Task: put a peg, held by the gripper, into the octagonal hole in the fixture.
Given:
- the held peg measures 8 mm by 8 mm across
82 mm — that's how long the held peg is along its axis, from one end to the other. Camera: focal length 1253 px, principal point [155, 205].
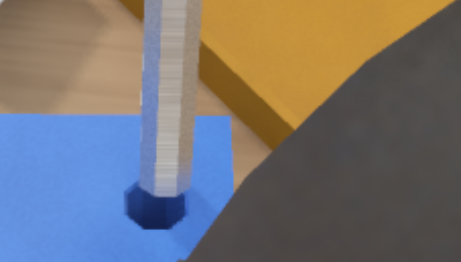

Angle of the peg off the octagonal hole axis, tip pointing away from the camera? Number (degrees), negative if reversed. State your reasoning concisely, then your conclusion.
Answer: If it were straight, the peg would be seen about 35° from end-on
It's seen about 51° from end-on
Its rear end leans 51 - 35 = 16° away from the camera, so its tip points toward the camera
So: -16
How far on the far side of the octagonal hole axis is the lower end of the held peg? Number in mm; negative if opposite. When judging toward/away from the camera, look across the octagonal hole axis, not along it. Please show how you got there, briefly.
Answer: Tip at [164, 180], octagonal hole at [156, 203]
Gap along the axis ≈ 2.3 mm
Pushed straight in, it lands at [164, 188]
Its miss has a component of 15.1 px away from the camera
Scale that way ≈ 5.25 px/mm
Offset = 15.1 / 5.25 = 2.9 mm
So: +2.9
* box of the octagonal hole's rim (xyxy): [126, 179, 185, 228]
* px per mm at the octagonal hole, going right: 6.4
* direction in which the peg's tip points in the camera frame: [-0.03, 0.76, 0.64]
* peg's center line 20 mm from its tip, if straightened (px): [168, 101]
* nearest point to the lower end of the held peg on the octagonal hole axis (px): [156, 195]
